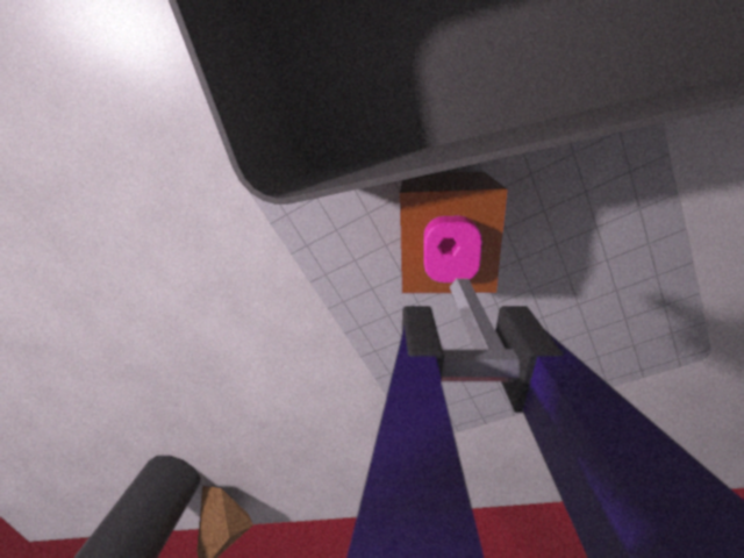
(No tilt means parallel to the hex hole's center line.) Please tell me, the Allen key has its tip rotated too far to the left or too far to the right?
Too far to the left.

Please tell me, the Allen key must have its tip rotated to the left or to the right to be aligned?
To the right.

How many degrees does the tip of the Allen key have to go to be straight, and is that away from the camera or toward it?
3°, away from the camera

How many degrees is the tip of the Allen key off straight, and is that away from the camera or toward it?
3°, toward the camera

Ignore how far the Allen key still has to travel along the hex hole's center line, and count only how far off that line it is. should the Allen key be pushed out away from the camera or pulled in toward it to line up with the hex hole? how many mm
pulled in toward the camera, 1.6 mm

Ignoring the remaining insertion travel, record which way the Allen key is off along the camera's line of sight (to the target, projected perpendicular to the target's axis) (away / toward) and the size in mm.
Away, 1.6 mm
